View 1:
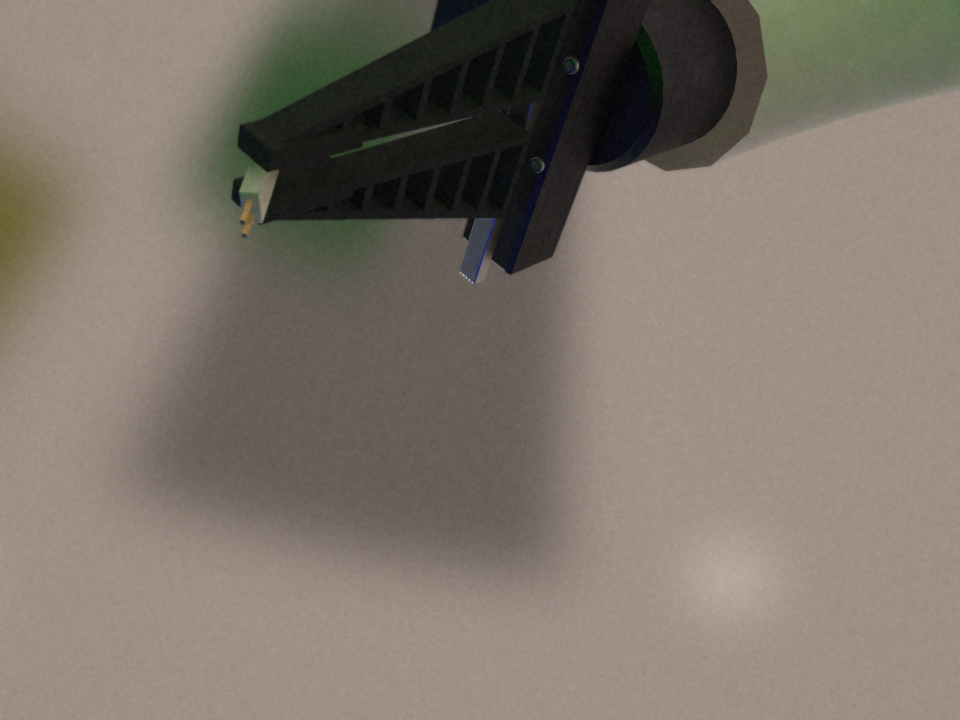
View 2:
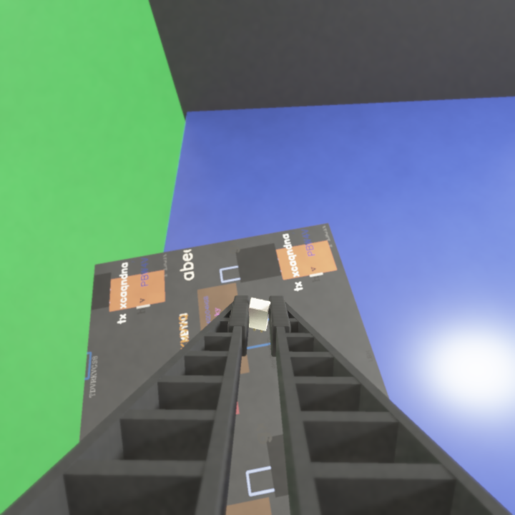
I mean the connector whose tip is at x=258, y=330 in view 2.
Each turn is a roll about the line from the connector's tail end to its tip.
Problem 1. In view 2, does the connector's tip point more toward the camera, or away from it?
Away
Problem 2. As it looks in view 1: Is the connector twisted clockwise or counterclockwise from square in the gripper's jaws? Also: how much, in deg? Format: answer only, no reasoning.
Counterclockwise, 12°
